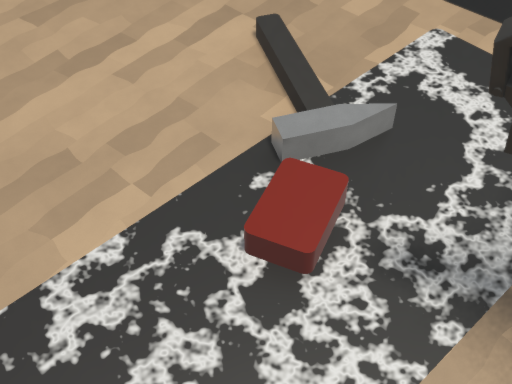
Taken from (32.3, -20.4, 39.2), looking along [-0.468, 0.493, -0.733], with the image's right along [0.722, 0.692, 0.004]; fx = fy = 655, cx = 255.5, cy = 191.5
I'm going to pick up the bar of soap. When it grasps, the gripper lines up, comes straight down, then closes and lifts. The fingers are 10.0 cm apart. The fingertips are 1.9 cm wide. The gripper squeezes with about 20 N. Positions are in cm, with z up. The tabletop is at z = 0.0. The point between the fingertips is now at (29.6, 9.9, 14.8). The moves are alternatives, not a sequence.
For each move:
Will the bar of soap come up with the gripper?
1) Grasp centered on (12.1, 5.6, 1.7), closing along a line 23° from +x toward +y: Yes
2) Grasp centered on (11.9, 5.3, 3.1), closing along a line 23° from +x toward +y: No
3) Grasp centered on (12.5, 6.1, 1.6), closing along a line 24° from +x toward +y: Yes
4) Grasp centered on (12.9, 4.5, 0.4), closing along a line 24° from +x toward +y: Yes
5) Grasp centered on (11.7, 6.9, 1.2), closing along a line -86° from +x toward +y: No
